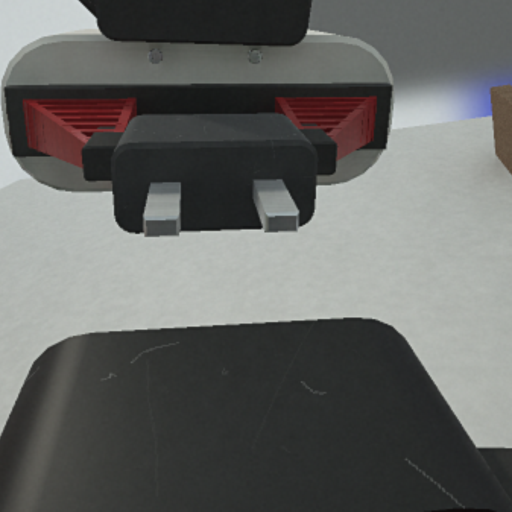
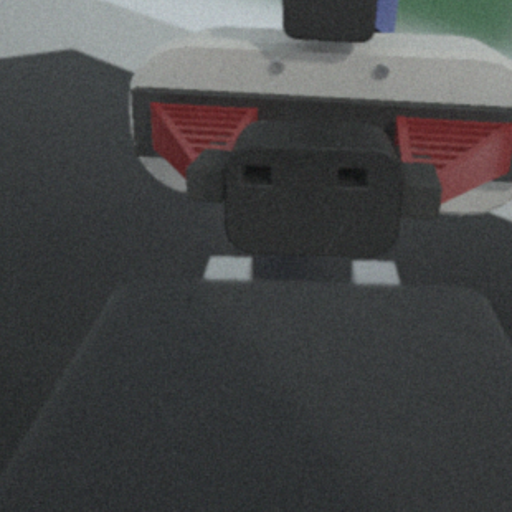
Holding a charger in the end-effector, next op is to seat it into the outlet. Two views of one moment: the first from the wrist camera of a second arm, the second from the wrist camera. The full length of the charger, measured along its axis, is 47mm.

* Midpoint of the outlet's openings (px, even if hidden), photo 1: (245, 377)
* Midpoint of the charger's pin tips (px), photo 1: (222, 225)
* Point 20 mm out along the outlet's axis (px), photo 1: (230, 275)
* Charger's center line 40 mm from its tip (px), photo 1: (212, 157)
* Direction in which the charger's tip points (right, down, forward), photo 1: [0.10, 0.28, -0.95]
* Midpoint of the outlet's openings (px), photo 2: (304, 177)
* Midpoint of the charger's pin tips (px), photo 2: (302, 268)
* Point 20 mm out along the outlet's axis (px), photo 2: (303, 219)
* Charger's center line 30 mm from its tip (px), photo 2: (297, 438)
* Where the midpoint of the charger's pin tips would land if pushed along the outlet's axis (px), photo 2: (304, 177)
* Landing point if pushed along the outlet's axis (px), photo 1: (245, 377)
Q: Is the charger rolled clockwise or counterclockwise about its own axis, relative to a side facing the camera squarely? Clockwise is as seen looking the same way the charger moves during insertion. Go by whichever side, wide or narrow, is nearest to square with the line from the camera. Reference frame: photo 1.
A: Counterclockwise
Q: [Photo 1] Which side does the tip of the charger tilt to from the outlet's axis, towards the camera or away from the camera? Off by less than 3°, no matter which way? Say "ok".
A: ok
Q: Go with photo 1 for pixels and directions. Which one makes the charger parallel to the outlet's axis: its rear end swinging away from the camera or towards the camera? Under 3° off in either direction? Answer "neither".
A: neither
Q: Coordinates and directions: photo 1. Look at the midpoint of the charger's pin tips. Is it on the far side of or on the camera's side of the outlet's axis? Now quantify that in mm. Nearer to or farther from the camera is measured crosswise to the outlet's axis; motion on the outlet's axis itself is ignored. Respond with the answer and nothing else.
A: 0.0 mm
